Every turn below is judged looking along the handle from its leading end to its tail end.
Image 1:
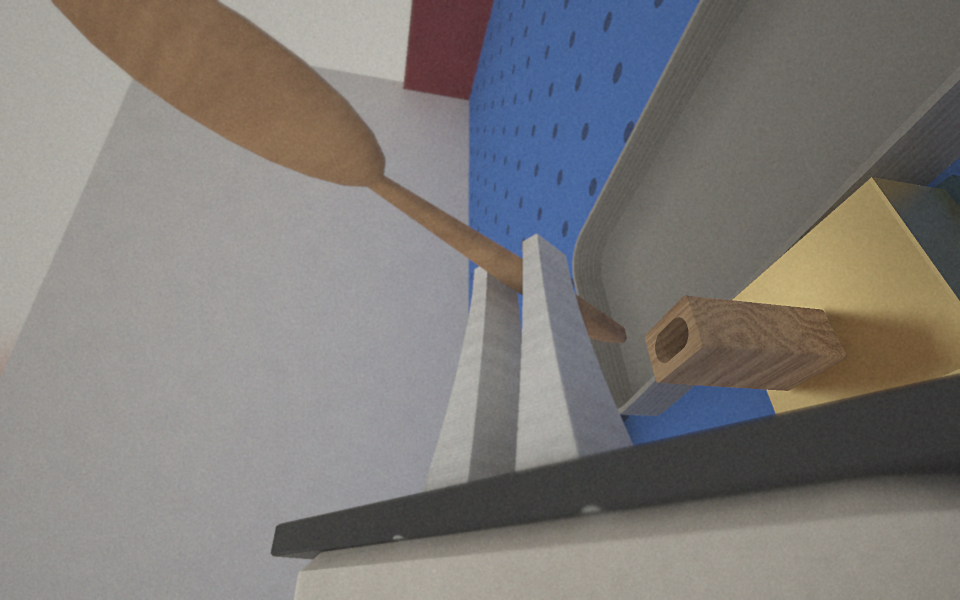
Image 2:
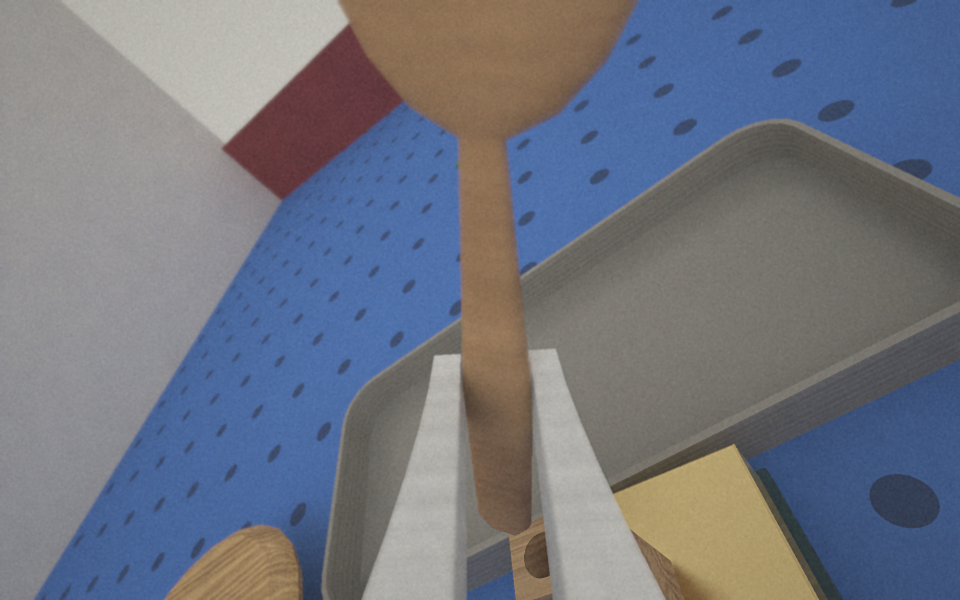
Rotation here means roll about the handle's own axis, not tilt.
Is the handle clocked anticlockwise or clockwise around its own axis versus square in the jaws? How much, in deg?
anticlockwise, 22°
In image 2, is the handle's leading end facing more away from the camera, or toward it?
away
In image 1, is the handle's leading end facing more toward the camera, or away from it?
away
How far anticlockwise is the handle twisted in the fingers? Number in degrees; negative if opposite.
22
